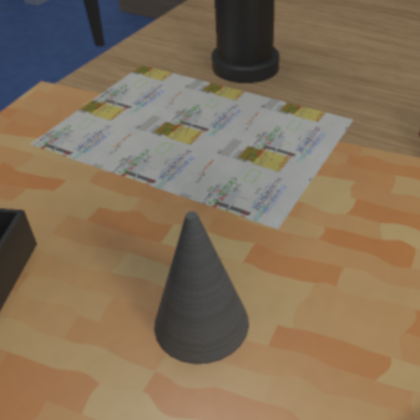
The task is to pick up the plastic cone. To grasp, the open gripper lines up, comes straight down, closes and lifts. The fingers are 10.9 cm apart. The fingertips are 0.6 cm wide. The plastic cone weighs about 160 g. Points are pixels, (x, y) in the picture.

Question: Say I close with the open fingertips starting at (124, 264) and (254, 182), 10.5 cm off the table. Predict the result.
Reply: It's held firmly, and lifts cleanly.
